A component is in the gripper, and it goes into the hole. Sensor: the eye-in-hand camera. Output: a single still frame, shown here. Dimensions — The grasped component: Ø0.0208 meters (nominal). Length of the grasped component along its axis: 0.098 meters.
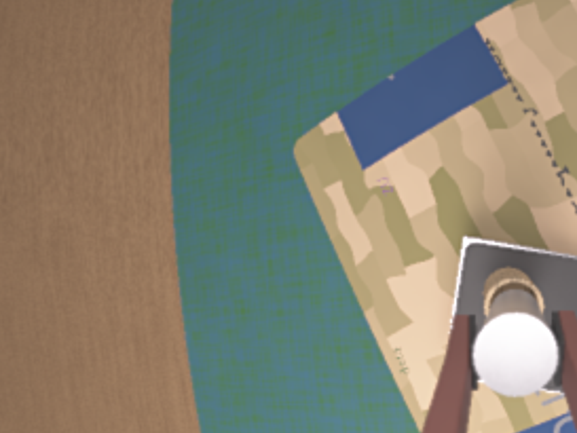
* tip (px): (515, 314)
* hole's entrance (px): (514, 307)
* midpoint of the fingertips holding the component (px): (513, 335)
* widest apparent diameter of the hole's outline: 51 px
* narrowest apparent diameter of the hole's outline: 50 px
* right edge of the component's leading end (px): (540, 314)
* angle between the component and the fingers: 31°
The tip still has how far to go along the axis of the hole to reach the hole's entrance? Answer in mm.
Hard to tell when looking along the axis: about 0 to 25 mm. A side view would settle it.
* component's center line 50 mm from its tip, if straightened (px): (524, 339)
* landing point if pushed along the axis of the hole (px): (512, 306)
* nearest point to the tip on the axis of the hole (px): (517, 314)
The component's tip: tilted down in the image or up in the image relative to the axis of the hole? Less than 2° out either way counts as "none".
down
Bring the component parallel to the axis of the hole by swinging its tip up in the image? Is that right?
yes
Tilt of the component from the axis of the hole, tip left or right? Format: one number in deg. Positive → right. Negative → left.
4
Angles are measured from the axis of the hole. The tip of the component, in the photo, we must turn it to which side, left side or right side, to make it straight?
left
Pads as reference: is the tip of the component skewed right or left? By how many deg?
right, 4°
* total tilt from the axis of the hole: 5°
